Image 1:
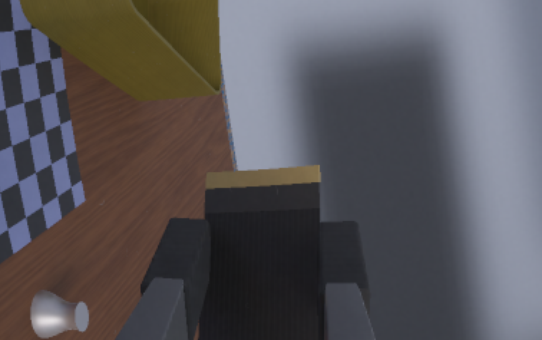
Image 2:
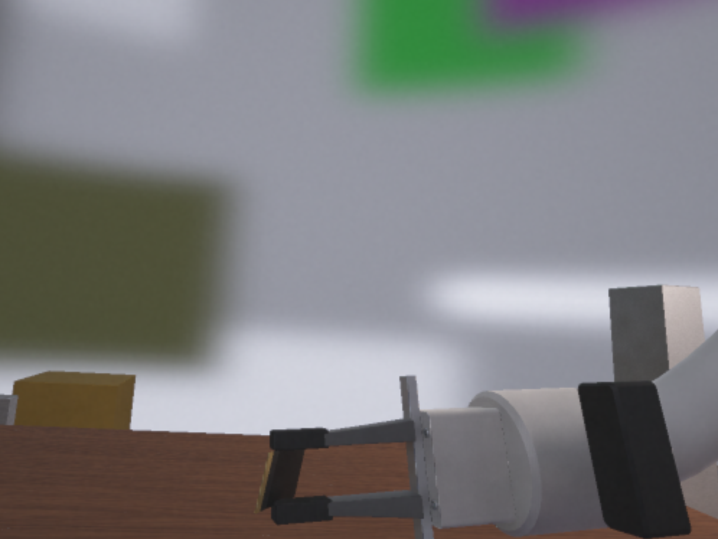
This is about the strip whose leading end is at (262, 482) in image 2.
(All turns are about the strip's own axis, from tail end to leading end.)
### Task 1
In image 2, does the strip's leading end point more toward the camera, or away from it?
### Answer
Toward
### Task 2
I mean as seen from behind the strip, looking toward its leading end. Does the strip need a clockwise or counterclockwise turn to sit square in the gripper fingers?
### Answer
Clockwise
